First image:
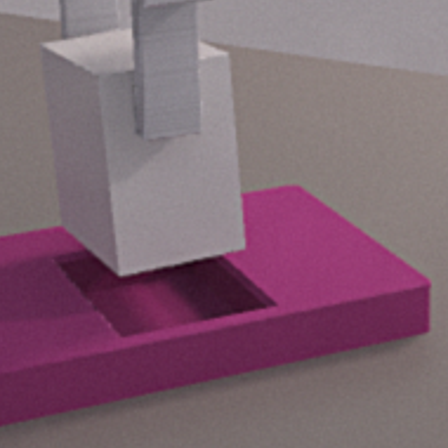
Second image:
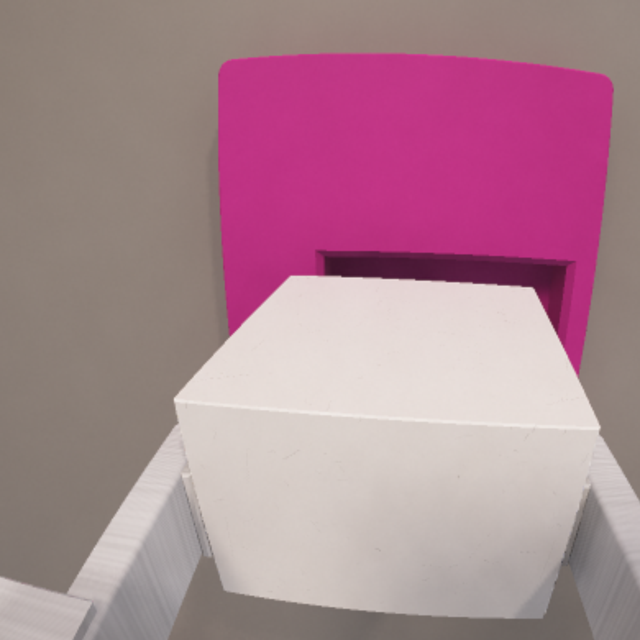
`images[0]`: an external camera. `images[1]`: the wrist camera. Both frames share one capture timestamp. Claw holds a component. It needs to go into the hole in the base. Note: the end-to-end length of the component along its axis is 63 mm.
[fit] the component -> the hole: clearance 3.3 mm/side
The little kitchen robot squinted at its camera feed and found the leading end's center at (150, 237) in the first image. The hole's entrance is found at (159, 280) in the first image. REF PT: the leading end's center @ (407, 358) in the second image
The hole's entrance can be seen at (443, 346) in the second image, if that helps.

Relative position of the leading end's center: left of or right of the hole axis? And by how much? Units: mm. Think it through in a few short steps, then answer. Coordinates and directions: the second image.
Leading end at (407, 358), hole at (443, 346)
Gap along the axis ≈ 11.1 mm
Pushed straight in, it lands at (407, 342)
Its miss has a component of 35.3 px left
Scale that way ≈ 3.6 px/mm
Offset = 35.3 / 3.6 = 9.8 mm
Final answer: Left, 9.8 mm
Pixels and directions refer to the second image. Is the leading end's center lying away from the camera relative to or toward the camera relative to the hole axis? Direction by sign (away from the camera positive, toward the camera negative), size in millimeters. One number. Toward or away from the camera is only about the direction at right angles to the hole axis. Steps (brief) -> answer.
The second image: leading end at (407, 358), hole at (443, 346)
The first image: leading end at (150, 237), hole at (159, 280)
Let g be the gap along the axis, d the offset away from the second image's camera, and s the offset to the right in the second image
s ≈ -9.8 mm
In the second image it looks 1.4 mm out along the axis: 0.39 g + 0.92 d + 0.08 s = 1.4
In the first image it looks 14.1 mm out along the axis: 0.92 g - 0.18 d - 0.35 s = 14.1
Solving: g = 11.1 mm, d = -2.3 mm
Final answer: -2.3
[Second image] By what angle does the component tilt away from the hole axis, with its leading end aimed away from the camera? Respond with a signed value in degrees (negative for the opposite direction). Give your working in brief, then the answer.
If it were straight, the component would be seen about 24° from end-on
It's seen about 25° from end-on
Its tail end leans 25 - 24 = 1° away from the camera, so its leading end points toward the camera
Final answer: -1
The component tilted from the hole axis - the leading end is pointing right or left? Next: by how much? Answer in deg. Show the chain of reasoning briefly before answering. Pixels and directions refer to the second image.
Leading end at (407, 358)
50 mm back along its center line: (387, 480)
If it were straight, that would be at (409, 475)
The difference has a component of 23.0 px left
At about 5.77 px/mm, that's 23.0 / 5.77 = 4.0 mm
Its tail end leans asin(4.0 / 50) = 5° that way, so its leading end points right
Final answer: Right, 5°
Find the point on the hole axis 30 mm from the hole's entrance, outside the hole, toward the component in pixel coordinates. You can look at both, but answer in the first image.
(155, 193)
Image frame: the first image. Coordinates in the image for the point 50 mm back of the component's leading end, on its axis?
(134, 88)
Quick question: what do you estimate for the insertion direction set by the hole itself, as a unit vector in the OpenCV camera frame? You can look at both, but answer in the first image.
[0.04, 0.93, 0.37]
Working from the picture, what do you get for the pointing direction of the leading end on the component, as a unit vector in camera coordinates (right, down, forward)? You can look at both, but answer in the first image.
[0.09, 0.95, 0.31]
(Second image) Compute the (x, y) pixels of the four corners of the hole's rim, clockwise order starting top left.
(322, 258), (568, 267), (545, 422), (328, 418)
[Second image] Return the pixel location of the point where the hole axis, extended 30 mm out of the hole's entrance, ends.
(452, 397)
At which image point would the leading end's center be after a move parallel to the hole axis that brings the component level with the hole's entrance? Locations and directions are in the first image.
(151, 268)
